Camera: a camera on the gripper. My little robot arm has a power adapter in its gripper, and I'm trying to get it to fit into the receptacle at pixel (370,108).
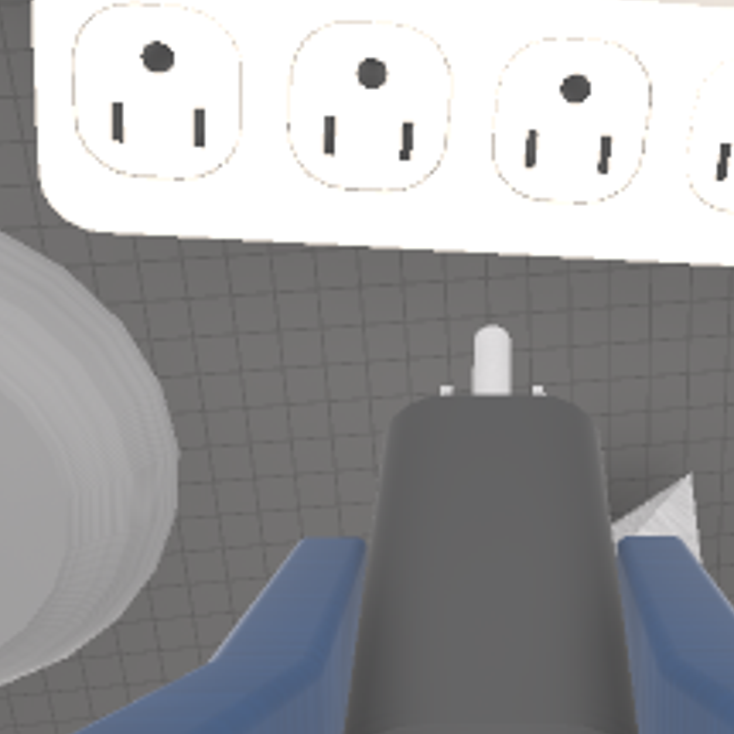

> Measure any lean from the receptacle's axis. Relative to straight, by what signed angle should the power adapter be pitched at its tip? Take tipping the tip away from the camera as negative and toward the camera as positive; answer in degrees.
-10.2°

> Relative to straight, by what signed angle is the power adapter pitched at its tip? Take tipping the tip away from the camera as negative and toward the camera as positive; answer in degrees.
+10.2°

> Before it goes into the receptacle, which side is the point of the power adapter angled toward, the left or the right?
It's angled toward the right.

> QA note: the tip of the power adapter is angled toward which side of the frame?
Right

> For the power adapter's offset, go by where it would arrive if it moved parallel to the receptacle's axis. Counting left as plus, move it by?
15.6 mm

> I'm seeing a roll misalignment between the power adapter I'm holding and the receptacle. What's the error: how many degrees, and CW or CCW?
5.7° CCW

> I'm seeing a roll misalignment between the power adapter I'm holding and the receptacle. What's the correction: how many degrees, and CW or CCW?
5.7° CW

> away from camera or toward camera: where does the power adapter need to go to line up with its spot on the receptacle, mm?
toward camera, 28.8 mm

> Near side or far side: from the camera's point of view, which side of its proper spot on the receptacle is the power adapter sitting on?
Far side

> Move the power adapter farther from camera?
No
